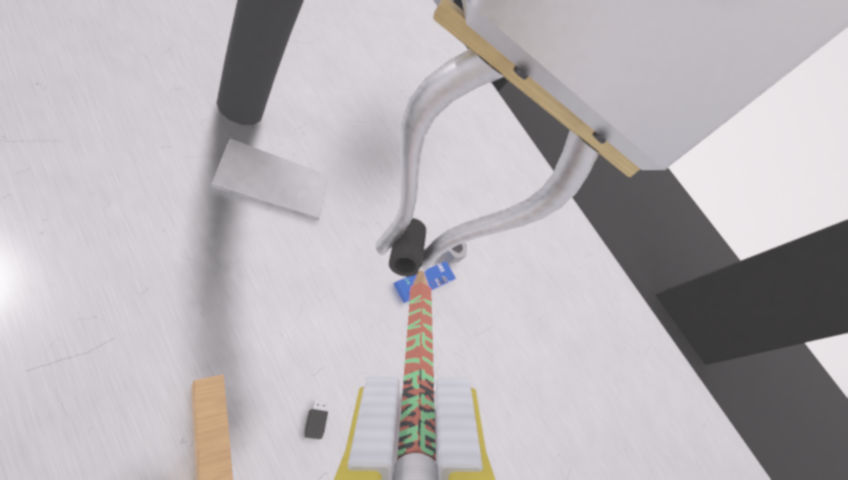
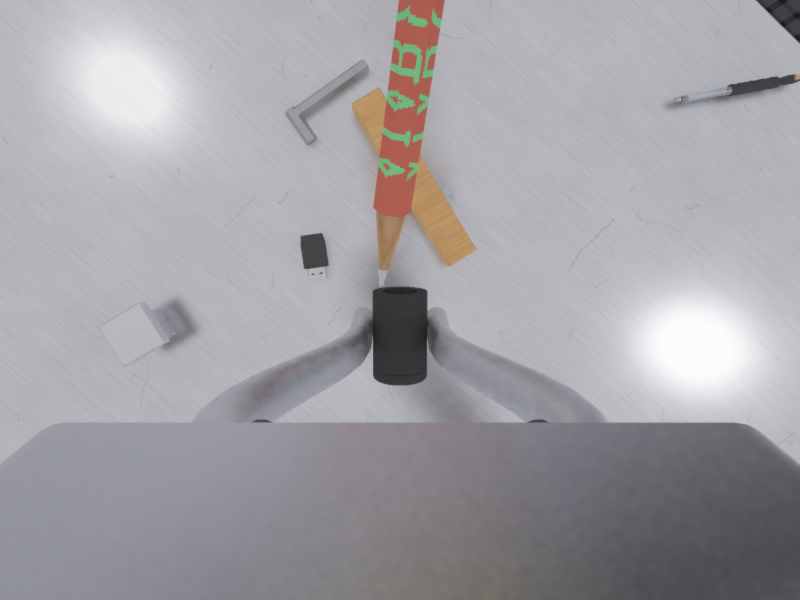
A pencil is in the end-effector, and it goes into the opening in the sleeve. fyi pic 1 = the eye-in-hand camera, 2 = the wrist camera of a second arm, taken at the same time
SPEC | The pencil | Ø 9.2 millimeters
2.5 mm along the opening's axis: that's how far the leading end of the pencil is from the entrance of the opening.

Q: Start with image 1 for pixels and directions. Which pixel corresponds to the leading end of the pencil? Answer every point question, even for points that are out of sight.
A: [421, 267]
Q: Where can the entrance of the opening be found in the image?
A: [405, 265]
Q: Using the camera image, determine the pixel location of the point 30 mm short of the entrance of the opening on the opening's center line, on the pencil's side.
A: [395, 322]
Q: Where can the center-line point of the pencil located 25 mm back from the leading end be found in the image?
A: [420, 297]
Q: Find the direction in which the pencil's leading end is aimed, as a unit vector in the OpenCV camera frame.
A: [0.00, -0.37, 0.93]
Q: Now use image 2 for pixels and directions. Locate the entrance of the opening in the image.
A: [399, 291]
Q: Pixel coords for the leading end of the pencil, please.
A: [381, 285]
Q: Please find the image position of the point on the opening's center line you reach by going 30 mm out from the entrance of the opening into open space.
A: [399, 178]
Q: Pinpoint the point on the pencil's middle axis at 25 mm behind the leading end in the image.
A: [393, 196]
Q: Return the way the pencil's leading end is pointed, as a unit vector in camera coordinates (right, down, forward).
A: [-0.14, 0.84, 0.52]
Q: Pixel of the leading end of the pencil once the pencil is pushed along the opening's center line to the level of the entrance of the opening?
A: [381, 295]
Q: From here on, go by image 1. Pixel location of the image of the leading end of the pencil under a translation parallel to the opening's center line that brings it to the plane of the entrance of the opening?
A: [421, 263]
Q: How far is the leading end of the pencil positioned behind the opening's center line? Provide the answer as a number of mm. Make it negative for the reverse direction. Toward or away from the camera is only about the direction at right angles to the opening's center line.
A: -3
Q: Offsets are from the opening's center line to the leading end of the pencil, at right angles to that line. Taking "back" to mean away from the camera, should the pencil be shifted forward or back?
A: back
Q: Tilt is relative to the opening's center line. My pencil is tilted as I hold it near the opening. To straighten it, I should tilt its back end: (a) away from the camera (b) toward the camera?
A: a
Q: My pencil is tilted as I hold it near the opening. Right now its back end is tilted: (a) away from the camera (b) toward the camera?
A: b
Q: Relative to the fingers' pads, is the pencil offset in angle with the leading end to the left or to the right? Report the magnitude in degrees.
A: 0 degrees
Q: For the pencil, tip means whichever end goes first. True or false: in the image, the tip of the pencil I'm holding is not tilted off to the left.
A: False
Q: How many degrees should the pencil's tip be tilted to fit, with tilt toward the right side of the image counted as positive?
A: 2°
